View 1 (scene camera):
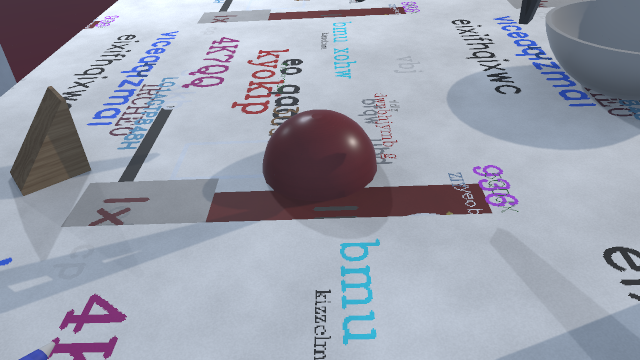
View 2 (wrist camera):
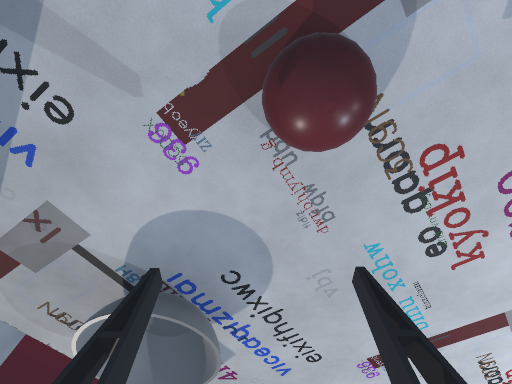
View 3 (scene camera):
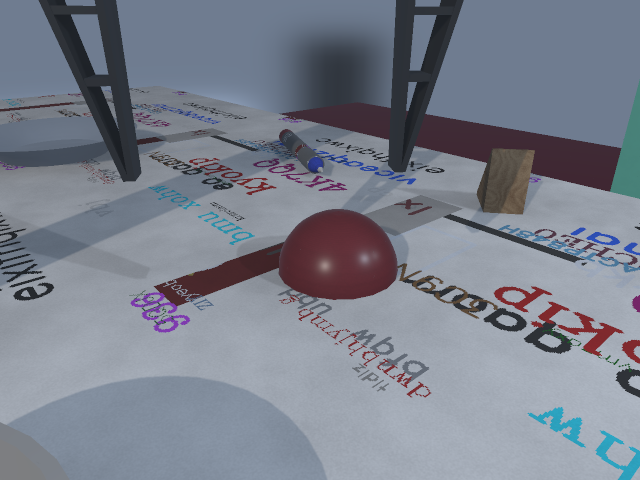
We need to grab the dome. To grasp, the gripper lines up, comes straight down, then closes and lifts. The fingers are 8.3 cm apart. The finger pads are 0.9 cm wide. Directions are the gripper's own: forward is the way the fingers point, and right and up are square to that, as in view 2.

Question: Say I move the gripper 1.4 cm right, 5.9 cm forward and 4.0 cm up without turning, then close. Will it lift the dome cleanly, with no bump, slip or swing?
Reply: No.
